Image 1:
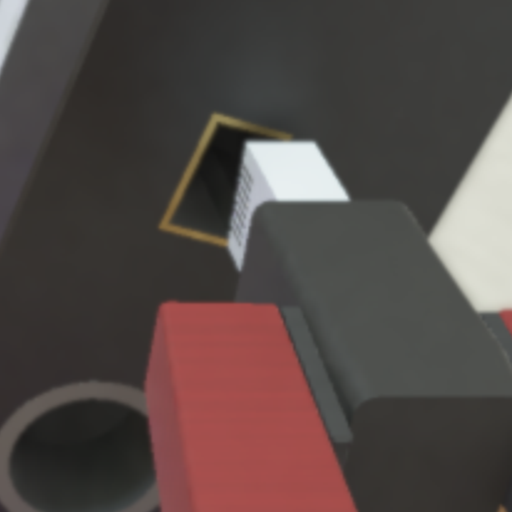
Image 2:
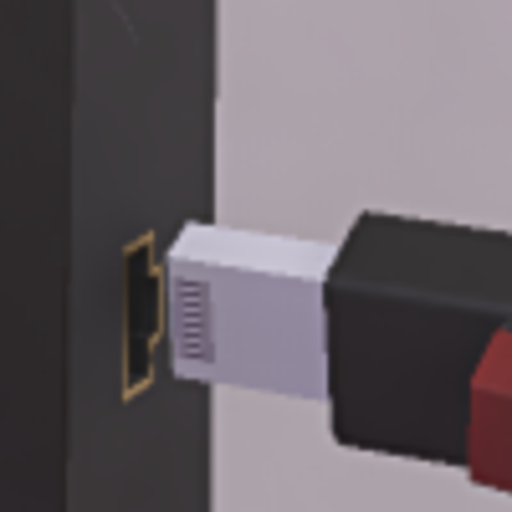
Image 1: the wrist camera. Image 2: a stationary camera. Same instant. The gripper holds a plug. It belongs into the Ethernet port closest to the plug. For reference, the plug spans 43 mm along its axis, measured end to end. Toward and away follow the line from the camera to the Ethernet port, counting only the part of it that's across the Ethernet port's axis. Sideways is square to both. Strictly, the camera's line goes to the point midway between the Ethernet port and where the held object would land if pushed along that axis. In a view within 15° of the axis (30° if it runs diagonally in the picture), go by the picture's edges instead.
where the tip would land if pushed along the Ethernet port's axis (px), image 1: [262, 181]
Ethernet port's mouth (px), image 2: [137, 315]
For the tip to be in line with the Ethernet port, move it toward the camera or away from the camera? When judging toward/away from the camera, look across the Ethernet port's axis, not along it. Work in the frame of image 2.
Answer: toward
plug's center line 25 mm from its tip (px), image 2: [461, 344]
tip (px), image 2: [179, 298]
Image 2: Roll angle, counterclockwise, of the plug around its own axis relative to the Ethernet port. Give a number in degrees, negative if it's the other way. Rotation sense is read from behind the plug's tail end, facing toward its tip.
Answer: 15.9
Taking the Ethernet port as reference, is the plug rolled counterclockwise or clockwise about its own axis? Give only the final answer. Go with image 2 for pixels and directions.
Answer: counterclockwise
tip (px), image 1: [269, 194]
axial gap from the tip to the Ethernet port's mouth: 3 mm
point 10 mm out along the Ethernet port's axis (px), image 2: [247, 333]
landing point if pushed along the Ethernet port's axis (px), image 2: [150, 293]
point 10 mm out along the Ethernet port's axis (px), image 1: [249, 233]
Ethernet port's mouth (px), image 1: [224, 182]
